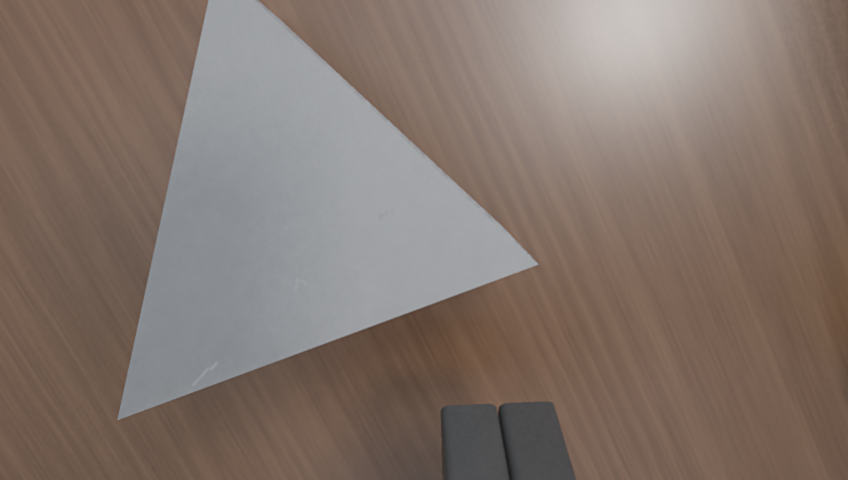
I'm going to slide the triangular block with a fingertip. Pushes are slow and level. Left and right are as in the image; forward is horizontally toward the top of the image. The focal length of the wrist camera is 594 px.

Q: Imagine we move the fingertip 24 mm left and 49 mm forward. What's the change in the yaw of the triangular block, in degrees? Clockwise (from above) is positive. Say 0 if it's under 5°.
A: -53
